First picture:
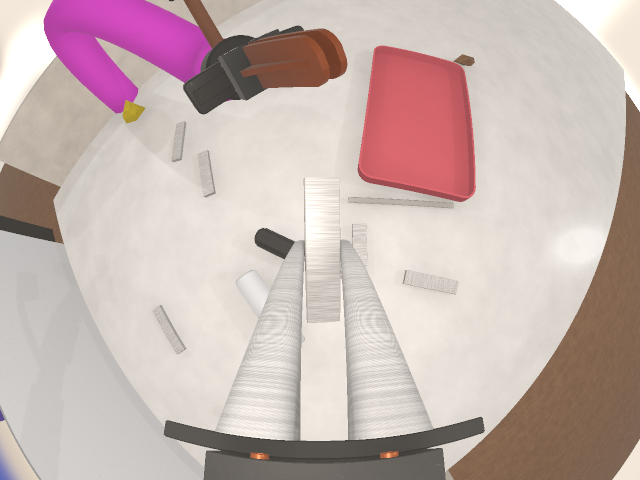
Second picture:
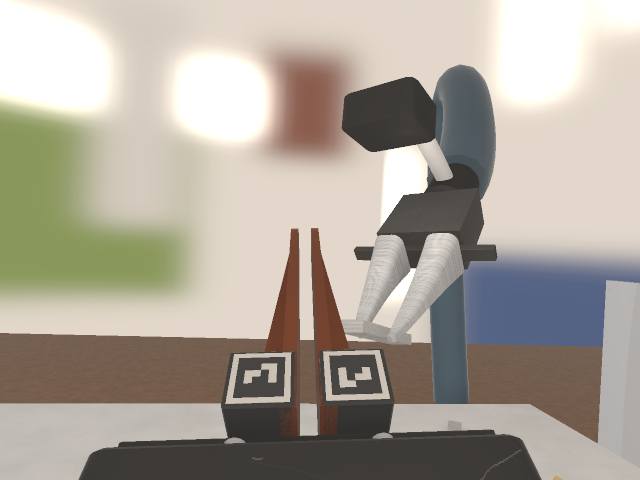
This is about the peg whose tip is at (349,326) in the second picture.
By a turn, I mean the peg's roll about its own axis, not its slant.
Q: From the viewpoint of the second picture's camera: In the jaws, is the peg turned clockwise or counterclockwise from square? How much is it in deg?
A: Counterclockwise, 6°
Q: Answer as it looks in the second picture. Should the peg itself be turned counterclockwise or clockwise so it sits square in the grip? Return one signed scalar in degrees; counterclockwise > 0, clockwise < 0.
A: -6
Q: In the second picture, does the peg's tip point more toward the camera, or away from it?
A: Toward
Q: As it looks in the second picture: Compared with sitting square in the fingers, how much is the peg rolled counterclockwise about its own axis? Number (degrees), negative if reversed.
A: 6
